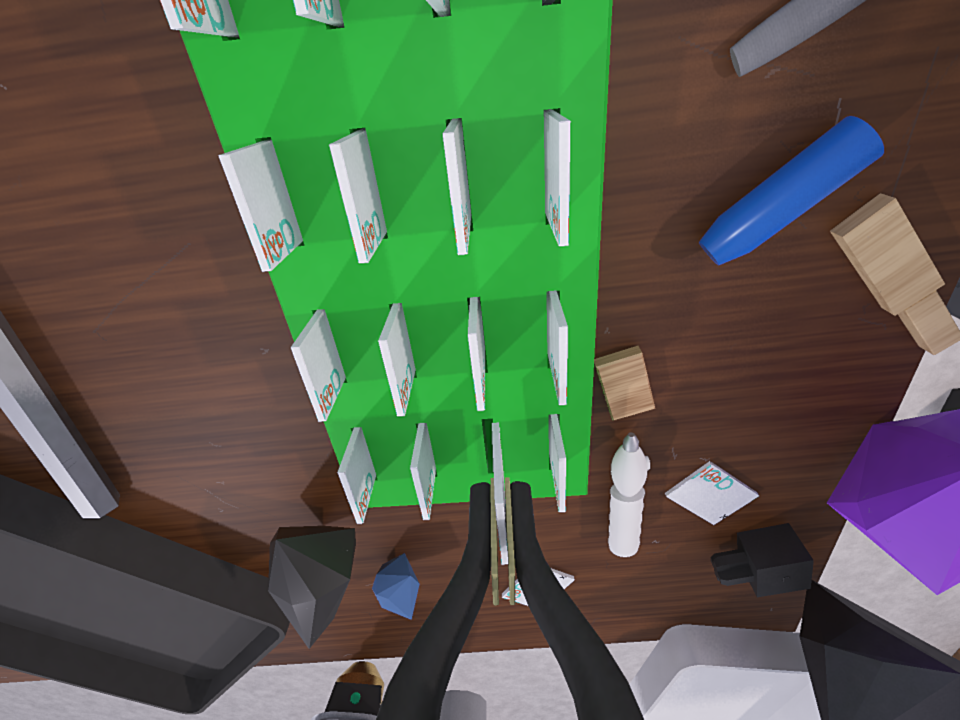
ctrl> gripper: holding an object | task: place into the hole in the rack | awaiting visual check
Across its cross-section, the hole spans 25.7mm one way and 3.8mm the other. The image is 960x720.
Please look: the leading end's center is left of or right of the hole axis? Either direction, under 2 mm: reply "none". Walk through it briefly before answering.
Leading end at [498, 451], hole at [490, 447]
Gap along the axis ≈ 8.8 mm
Pushed straight in, it lands at [497, 433]
Its miss has a component of 7.7 px right
Scale that way ≈ 2.93 px/mm
Offset = 7.7 / 2.93 = 2.6 mm
Answer: Right
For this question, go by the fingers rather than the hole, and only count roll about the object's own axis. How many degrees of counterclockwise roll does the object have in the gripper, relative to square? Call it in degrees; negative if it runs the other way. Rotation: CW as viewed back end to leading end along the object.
3
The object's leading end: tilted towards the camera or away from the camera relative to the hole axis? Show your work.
If it were straight, the object would be seen about 44° from end-on
It's seen about 42° from end-on
Its back end leans 44 - 42 = 2° towards the camera, so its leading end points away from the camera
Answer: Away
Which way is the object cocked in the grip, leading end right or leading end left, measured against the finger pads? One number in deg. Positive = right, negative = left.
-1
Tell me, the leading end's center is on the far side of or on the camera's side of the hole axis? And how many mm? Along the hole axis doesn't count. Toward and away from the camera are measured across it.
Camera's side, 6.4 mm
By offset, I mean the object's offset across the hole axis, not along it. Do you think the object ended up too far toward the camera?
Yes
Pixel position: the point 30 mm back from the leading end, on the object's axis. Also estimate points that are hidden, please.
[502, 529]
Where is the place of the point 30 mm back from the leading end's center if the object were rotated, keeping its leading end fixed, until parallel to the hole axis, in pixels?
[500, 532]
